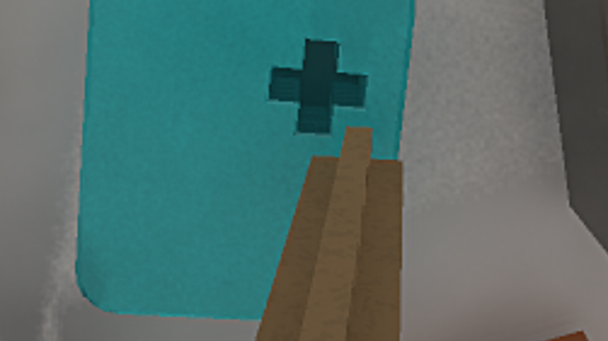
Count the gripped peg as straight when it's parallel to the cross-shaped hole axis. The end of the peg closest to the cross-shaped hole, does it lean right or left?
It leans right.
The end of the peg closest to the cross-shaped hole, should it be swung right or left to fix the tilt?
It should be swung left.
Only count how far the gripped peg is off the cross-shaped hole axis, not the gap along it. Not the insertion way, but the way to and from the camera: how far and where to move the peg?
11 mm closer to the camera
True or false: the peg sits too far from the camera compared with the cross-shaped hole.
True
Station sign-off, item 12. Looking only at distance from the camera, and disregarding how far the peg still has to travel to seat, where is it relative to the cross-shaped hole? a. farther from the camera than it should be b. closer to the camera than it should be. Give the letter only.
a
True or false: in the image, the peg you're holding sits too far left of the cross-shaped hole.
False
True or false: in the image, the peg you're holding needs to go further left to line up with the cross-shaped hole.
True
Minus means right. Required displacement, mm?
4 mm
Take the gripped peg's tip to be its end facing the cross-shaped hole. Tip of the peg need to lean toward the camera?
No
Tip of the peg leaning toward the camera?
Yes
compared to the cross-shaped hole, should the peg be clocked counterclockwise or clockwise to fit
clockwise
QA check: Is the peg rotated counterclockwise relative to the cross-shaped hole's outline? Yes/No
Yes
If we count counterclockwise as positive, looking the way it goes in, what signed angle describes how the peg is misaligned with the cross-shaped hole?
3°
